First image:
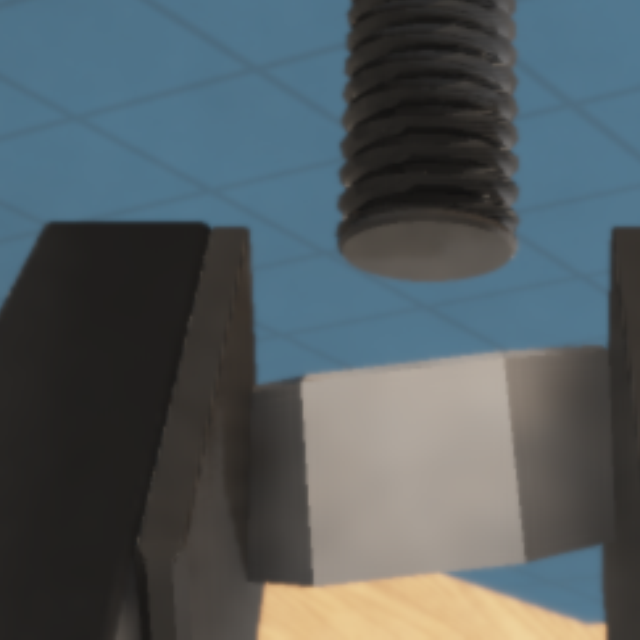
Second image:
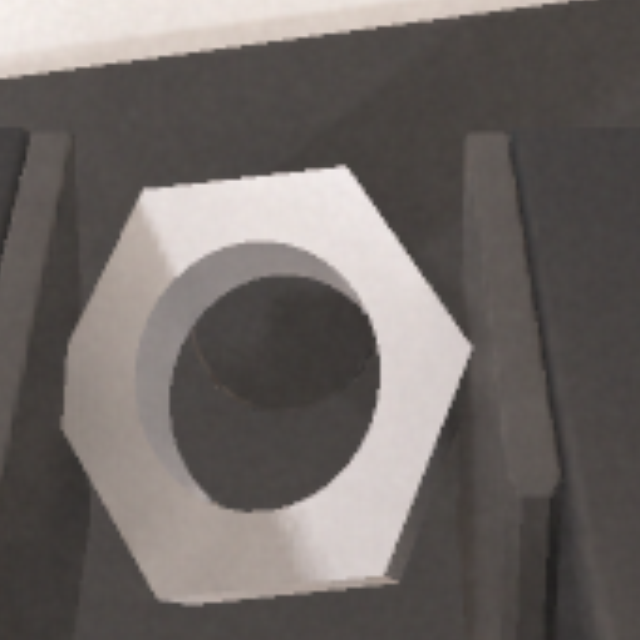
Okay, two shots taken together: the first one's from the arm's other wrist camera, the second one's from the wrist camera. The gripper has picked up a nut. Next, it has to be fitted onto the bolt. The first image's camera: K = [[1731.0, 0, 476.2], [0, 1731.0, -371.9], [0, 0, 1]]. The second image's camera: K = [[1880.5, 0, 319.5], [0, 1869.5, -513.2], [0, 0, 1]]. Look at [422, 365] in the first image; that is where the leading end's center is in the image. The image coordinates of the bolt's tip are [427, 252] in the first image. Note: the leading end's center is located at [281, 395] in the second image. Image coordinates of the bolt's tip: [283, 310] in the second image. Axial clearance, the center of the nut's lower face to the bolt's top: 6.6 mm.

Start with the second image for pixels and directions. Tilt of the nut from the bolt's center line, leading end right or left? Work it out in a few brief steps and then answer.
Leading end at [281, 395]
10 mm back along its center line: [251, 367]
If it were straight, that would be at [277, 435]
The difference has a component of 26.3 px left
At about 23.98 px/mm, that's 26.3 / 23.98 = 1.1 mm
Its rear end leans asin(1.1 / 10) = 6° that way, so its leading end points right
Final answer: right
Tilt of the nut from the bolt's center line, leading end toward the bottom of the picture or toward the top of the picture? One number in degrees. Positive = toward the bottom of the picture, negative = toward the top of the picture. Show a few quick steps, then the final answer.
Leading end at [281, 395]
10 mm back along its center line: [251, 367]
If it were straight, that would be at [277, 435]
The difference has a component of 66.7 px toward the top of the picture
At about 26.24 px/mm, that's 66.7 / 26.24 = 2.5 mm
Its rear end leans asin(2.5 / 10) = 14° that way, so its leading end points toward the bottom of the picture
Final answer: 14
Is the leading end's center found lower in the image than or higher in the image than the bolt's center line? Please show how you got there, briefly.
Leading end at [281, 395], bolt at [283, 310]
Gap along the axis ≈ 6.6 mm
Pushed straight on, it lands at [284, 374]
Its miss has a component of 63.7 px toward the bottom of the picture
Scale that way ≈ 21.67 px/mm
Offset = 63.7 / 21.67 = 2.9 mm
Final answer: lower
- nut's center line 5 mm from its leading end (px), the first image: [432, 477]
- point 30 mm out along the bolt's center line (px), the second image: [267, 412]
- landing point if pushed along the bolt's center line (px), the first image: [424, 232]
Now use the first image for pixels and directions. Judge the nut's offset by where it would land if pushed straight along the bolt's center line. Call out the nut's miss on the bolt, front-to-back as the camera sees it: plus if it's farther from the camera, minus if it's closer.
-2.9 mm
